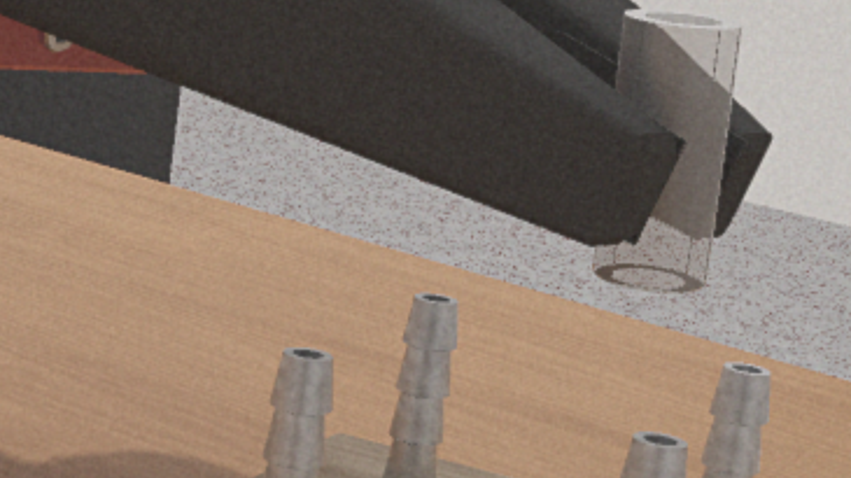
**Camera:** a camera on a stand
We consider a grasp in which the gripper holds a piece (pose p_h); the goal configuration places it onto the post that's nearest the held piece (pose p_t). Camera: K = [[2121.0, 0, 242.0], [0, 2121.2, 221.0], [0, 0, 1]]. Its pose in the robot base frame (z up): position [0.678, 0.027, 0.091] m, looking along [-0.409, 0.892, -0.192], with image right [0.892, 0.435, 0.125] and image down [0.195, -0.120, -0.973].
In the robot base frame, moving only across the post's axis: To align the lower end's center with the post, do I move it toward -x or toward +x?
+x
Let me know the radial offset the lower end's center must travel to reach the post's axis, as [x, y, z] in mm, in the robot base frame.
[4.0, -1.1, 0.0]
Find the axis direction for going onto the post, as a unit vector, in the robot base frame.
[0.00, 0.00, -1.00]
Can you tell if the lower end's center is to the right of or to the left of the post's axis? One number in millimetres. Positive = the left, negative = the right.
3.7
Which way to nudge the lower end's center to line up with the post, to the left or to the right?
Right
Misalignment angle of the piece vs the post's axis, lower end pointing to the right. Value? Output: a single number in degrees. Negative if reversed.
2
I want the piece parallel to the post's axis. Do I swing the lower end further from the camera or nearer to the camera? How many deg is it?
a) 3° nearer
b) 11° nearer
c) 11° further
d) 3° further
a
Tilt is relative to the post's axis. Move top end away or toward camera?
away
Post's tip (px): (660, 439)
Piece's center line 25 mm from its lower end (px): (682, 25)
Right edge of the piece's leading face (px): (705, 286)
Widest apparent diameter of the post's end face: 55 px
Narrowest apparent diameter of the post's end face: 14 px
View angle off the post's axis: 75°
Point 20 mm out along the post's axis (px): (694, 241)
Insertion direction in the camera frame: [-0.12, 0.97, 0.19]
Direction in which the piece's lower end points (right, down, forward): [-0.08, 0.97, 0.24]
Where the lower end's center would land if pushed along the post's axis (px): (623, 427)
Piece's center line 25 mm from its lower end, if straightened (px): (690, 25)
